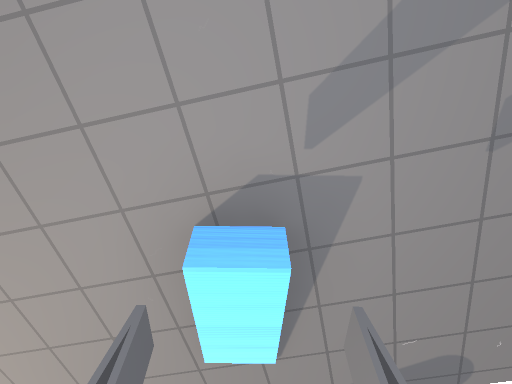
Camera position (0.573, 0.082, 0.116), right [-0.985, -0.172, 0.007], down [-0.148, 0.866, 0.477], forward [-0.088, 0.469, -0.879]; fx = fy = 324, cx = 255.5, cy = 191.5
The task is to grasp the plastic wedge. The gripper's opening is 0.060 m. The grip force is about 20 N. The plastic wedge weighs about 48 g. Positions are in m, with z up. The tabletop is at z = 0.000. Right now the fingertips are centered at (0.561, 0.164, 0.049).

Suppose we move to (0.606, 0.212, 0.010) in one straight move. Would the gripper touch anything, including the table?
Yes.

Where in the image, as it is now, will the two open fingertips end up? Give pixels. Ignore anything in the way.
(72, 314) and (201, 315)

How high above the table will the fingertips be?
0.010 m
